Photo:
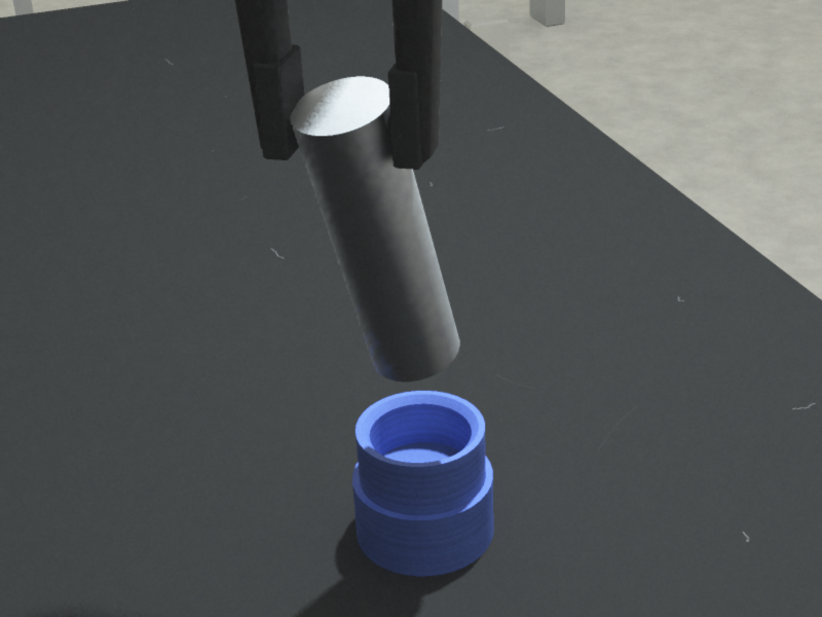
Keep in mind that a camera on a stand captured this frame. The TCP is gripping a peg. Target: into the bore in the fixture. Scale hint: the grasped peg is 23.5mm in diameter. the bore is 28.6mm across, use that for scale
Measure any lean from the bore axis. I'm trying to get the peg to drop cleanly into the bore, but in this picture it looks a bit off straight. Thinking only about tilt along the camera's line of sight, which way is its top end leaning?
Toward the camera

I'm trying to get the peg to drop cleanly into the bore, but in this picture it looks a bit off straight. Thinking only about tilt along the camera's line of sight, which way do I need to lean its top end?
Away from the camera

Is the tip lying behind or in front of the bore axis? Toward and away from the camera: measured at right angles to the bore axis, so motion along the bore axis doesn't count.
In front

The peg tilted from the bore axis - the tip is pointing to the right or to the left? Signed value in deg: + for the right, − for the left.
11

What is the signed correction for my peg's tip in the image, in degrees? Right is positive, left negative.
-11°

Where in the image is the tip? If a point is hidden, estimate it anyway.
(415, 349)

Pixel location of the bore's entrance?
(420, 427)

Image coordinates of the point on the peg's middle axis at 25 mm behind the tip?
(393, 277)

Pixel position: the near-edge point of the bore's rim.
(421, 458)

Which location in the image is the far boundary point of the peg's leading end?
(412, 321)

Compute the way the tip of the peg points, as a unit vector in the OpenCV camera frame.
[0.22, 0.74, 0.63]

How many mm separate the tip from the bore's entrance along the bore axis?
30.4 mm

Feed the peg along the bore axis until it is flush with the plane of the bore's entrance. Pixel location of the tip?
(420, 444)
